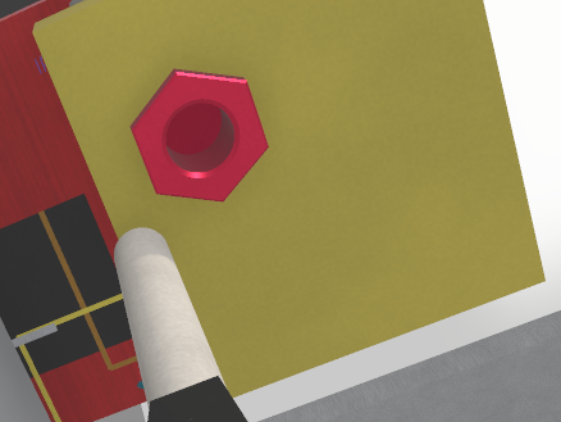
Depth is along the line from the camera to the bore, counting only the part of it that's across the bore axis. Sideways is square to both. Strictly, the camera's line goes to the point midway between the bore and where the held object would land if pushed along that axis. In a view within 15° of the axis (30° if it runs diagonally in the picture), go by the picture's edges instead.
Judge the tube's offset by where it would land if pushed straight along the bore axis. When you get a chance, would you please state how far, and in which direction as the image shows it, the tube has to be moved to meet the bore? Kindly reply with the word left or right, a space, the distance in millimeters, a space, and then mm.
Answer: right 17.5 mm
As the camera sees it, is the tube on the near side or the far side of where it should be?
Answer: the far side
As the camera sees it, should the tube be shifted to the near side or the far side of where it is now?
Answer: the near side
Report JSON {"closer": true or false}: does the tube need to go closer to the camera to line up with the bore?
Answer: {"closer": true}
